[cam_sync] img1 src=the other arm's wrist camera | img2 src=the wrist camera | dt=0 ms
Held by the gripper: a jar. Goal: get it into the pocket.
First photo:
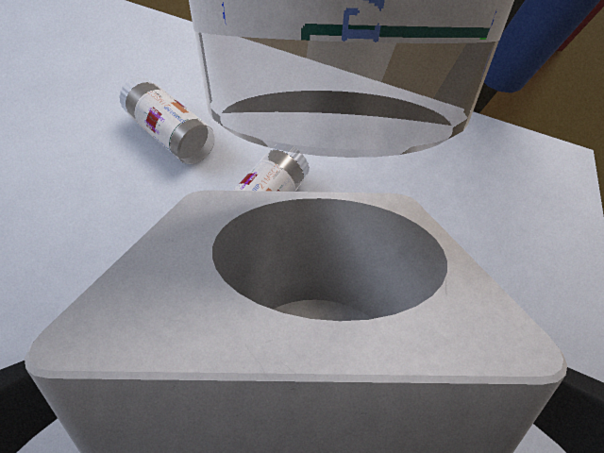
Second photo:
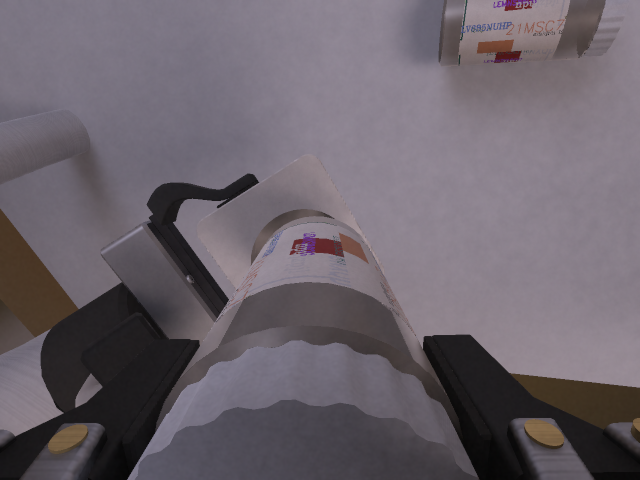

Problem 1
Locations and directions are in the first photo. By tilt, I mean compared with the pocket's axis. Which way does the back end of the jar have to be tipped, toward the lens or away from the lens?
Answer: Away from the lens

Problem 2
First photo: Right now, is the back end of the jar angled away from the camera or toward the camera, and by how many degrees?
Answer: Toward the camera, 10 degrees

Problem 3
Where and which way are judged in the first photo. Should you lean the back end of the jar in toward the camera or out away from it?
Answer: away

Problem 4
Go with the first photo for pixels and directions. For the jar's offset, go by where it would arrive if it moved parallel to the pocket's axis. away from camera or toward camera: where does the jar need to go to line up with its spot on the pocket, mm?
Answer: toward camera, 2.9 mm
